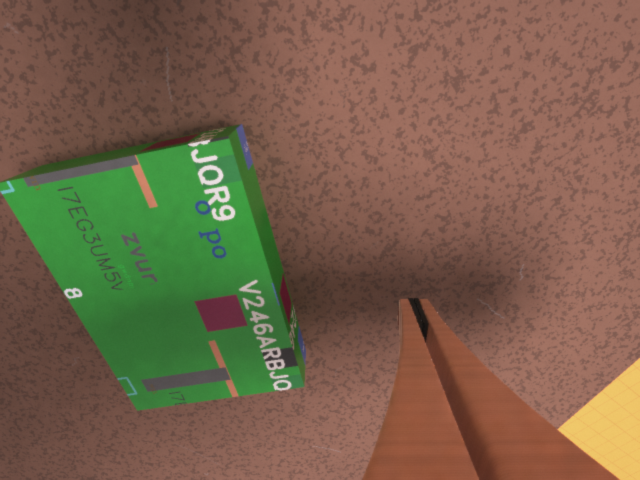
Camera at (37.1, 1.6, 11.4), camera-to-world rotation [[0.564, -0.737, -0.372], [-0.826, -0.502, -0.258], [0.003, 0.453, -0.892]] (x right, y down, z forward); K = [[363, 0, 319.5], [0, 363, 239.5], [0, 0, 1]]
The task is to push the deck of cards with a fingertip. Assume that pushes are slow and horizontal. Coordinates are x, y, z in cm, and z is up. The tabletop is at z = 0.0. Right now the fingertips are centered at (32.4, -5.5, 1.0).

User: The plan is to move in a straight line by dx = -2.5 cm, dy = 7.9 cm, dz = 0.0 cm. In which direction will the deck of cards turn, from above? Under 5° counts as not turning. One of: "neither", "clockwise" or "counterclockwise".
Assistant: counterclockwise

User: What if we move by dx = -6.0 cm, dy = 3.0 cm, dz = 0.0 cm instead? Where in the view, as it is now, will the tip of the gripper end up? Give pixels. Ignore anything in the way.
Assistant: (252, 374)

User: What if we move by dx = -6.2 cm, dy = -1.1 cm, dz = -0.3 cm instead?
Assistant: (335, 409)

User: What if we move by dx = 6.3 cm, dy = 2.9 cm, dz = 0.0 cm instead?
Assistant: (483, 98)

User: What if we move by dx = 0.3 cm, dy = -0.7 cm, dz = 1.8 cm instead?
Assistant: (448, 345)

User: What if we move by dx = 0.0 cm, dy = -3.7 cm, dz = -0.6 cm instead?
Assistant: (479, 339)
